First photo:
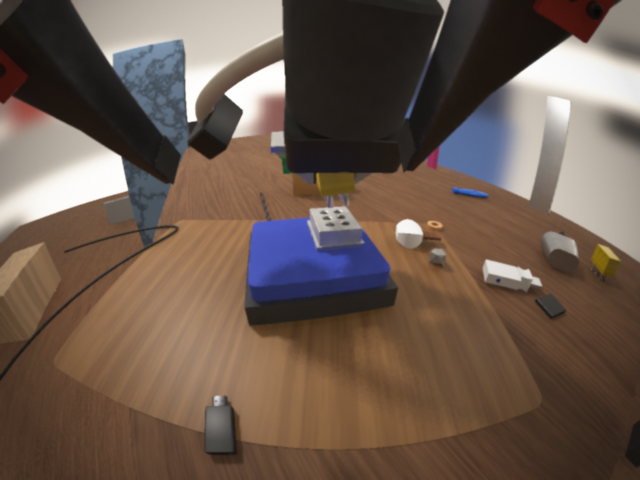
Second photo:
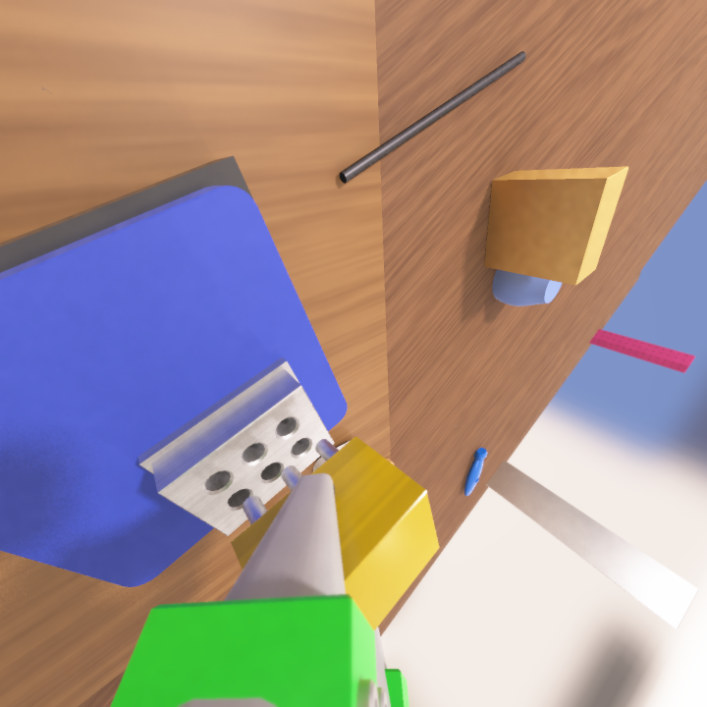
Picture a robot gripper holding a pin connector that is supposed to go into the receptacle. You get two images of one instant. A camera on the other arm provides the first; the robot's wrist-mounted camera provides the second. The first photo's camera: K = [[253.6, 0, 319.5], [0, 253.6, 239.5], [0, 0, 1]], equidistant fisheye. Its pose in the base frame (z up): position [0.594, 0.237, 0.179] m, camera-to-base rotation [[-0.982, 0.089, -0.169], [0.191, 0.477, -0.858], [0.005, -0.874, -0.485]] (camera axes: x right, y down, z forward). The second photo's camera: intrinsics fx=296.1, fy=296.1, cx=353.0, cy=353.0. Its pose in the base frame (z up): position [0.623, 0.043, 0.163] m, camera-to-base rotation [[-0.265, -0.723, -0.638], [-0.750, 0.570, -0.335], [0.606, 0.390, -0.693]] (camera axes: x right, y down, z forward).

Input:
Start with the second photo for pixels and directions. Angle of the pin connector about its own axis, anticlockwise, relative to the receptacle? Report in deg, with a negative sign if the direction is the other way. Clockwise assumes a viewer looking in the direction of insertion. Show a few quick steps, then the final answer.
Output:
Across its leading end, its midline runs from (255, 519) to (332, 454)
Matched to the receptacle, that would run from (257, 522) to (330, 452)
So it's rolled about 6° clockwise
Answer: -6
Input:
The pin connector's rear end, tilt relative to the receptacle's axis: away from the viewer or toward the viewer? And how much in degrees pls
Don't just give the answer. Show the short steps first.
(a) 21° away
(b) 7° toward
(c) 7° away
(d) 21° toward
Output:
Leading end at (296, 485)
30 mm back along its center line: (360, 566)
If it were straight, that would be at (359, 577)
The difference has a component of 6.0 px toward the viewer
At about 1.68 px/mm, that's 6.0 / 1.68 = 3.6 mm
Its rear end leans asin(3.6 / 30) = 7° that way, so its leading end points away from the viewer
Answer: b
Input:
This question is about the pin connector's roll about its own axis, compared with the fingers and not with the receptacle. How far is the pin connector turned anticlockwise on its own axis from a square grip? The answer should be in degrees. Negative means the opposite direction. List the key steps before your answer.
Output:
Across its leading end, its midline runs from (255, 519) to (332, 454)
Square in the fingers, that would run from (255, 519) to (331, 454)
So it's rolled about 0°
Answer: 0
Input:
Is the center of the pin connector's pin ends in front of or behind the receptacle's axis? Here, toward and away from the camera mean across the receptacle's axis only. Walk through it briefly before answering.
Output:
The second photo: leading end at (296, 485), receptacle at (263, 463)
The first photo: leading end at (336, 201), receptacle at (334, 217)
Let g be the gap along the axis, d the offset away from the second photo's camera, and s the offset to the right in the second photo
s ≈ 4.4 mm
In the second photo it looks 10.6 mm out along the axis: 0.75 g + 0.66 d - 0.02 s = 10.6
In the first photo it looks 1.4 mm across the axis (right is positive): 0.99 d - 0.16 s = 1.4
Solving: g = 12.4 mm, d = 2.1 mm
Answer: Behind
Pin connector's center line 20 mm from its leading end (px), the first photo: (333, 177)
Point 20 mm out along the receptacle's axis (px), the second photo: (293, 512)
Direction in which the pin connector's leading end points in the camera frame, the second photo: [-0.62, -0.27, 0.74]
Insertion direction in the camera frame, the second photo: [-0.61, -0.39, 0.69]
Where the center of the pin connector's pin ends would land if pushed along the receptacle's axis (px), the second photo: (278, 458)
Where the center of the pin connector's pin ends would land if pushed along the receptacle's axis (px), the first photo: (335, 215)
